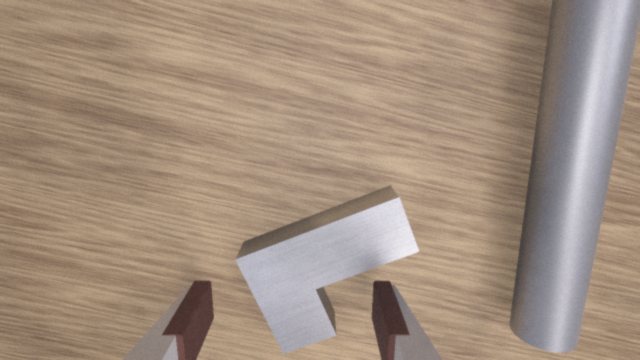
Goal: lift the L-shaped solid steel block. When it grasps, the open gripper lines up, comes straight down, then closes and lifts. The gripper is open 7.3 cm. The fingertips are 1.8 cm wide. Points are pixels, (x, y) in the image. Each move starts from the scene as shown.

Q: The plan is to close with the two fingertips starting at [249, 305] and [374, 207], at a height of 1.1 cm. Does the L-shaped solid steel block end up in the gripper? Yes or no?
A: No

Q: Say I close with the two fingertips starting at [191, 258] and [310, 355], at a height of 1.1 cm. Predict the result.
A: It slips out as the fingers close.

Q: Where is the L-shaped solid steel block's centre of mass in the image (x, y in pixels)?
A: [319, 263]

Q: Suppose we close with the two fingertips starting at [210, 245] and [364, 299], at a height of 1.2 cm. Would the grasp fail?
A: No.

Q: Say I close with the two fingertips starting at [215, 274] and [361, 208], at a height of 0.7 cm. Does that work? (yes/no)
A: no
